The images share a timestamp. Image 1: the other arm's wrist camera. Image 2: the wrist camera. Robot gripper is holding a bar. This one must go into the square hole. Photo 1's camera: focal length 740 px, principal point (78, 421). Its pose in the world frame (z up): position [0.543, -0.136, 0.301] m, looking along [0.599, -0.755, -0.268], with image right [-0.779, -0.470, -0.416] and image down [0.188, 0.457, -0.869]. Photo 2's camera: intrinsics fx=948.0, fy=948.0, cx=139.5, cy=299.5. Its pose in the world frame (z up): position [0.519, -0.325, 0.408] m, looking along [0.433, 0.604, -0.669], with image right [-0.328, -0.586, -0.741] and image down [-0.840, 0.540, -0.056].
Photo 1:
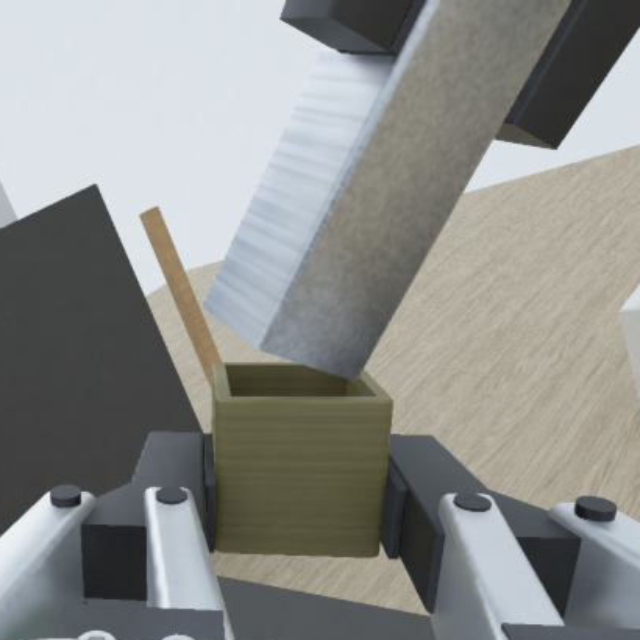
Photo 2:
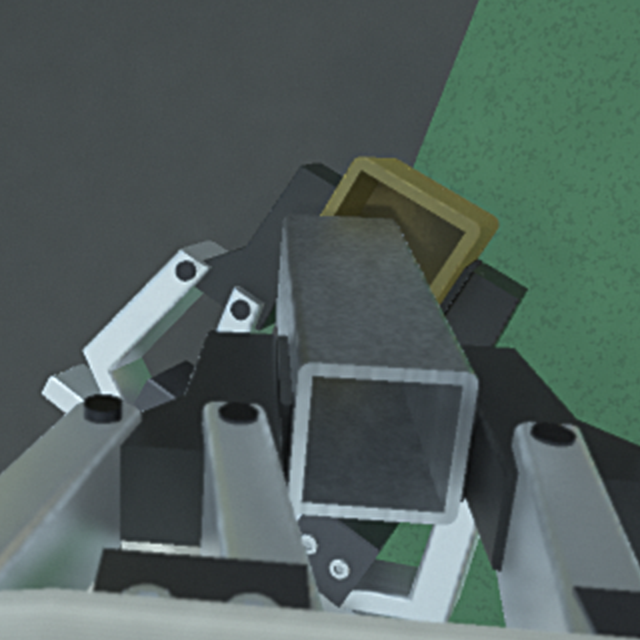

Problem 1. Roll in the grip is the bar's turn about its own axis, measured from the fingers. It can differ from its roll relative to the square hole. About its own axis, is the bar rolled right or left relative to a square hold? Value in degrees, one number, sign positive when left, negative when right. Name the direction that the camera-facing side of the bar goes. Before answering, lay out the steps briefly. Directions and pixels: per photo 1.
Across its tip, its midline runs from (225, 324) to (324, 358)
Square in the fingers, that would run from (225, 324) to (324, 358)
So it's rolled about 0°
Answer: 0
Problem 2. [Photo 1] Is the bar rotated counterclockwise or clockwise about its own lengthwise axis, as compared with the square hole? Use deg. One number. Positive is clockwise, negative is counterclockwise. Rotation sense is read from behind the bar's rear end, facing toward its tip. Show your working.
Across its tip, its midline runs from (225, 324) to (324, 358)
Matched to the square hole, that would run from (218, 317) to (334, 367)
So it's rolled about 25° counterclockwise
Answer: -25
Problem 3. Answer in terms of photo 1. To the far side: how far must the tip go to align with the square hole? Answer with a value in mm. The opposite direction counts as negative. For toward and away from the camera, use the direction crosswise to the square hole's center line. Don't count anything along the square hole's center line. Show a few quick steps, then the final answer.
Photo 1: tip at (276, 342), square hole at (293, 379)
Photo 2: tip at (335, 270), square hole at (380, 251)
Let g be the gap along the axis, d the offset away from photo 1's camera, and s the offset to the right in photo 1
s ≈ -3.0 mm
In photo 1 it looks 5.7 mm out along the axis: 0.97 g + 0.24 d = 5.7
In photo 2 it looks 8.4 mm out along the axis: 0.24 g - 0.81 d - 0.53 s = 8.4
Solving: g = 7.4 mm, d = -6.2 mm
Answer: +6.2
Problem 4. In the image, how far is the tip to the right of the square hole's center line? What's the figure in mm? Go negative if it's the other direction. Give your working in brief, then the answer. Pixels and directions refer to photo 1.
Tip at (276, 342), square hole at (293, 379)
Gap along the axis ≈ 7.4 mm
Pushed straight in, it lands at (274, 387)
Its miss has a component of 18.9 px left
Scale that way ≈ 6.31 px/mm
Offset = 18.9 / 6.31 = 3.0 mm
Answer: -3.0
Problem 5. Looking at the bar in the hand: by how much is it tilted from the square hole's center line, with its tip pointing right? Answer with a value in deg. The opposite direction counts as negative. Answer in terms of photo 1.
-24
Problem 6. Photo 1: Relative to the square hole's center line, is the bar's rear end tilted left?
no
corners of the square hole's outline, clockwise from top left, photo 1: (224, 364), (348, 364), (377, 396), (230, 396)
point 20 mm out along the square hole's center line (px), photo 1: (300, 257)
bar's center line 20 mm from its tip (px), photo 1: (338, 221)
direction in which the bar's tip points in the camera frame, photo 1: [-0.37, 0.86, 0.34]
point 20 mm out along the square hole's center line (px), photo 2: (351, 260)
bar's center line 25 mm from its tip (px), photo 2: (348, 320)
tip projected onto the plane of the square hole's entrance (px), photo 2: (346, 266)
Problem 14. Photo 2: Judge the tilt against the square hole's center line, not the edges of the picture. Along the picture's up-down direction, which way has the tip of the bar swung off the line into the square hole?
Upward
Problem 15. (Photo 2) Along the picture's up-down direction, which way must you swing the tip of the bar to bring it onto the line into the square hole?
Downward
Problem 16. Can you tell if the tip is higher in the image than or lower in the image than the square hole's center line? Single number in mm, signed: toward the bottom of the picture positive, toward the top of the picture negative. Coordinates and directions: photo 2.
+0.8
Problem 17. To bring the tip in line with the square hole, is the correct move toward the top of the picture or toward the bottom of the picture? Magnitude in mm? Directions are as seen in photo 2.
0.8 mm up
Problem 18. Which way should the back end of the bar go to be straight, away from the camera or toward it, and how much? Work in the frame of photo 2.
Away from the camera, 16 degrees.
